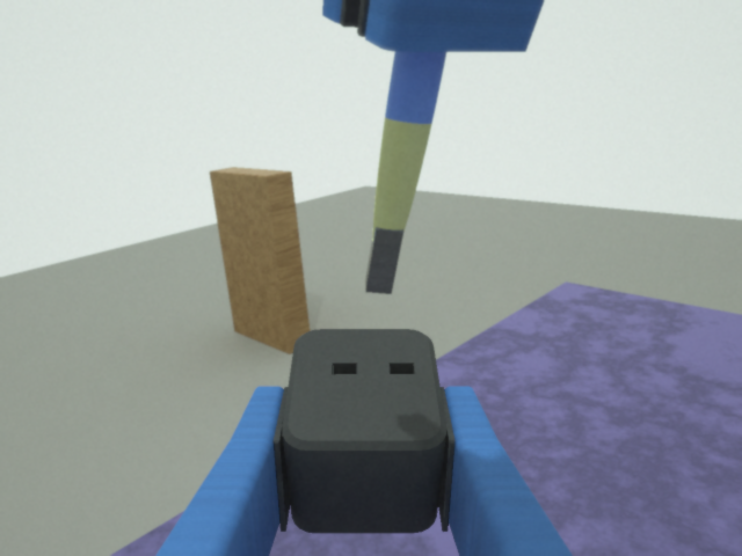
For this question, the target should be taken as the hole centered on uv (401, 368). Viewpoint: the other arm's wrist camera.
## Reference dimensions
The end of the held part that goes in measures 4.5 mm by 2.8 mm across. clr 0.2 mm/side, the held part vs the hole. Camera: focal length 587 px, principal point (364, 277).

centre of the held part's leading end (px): (378, 288)
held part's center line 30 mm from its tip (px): (408, 119)
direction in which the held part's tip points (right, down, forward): [-0.13, 0.82, 0.56]
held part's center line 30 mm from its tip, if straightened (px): (380, 117)
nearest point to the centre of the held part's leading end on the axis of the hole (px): (406, 273)
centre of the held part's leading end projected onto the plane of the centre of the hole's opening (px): (376, 385)

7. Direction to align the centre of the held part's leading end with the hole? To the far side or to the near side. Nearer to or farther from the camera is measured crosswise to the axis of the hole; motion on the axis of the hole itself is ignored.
far side

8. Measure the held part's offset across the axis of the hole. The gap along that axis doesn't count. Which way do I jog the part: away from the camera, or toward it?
away

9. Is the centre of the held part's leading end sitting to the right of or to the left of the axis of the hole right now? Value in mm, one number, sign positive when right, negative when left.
-4.9

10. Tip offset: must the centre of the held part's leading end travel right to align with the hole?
yes

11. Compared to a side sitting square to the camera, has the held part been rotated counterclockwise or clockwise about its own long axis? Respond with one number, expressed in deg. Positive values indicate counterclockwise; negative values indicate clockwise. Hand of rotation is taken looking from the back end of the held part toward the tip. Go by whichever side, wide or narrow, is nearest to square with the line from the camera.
9

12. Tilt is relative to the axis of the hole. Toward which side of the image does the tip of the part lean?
Left

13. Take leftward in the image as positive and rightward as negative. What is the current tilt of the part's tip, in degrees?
8°

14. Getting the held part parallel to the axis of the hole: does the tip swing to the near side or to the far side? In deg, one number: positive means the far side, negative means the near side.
0

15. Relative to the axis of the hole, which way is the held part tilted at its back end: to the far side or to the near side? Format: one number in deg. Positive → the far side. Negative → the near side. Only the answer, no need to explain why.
0
